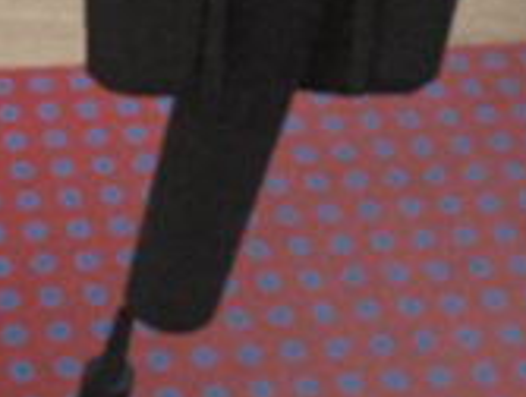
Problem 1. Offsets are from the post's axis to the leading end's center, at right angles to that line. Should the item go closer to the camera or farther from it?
Closer

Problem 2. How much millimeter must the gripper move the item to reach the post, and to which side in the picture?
4.3 mm to the left

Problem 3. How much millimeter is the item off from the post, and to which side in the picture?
4.3 mm to the right
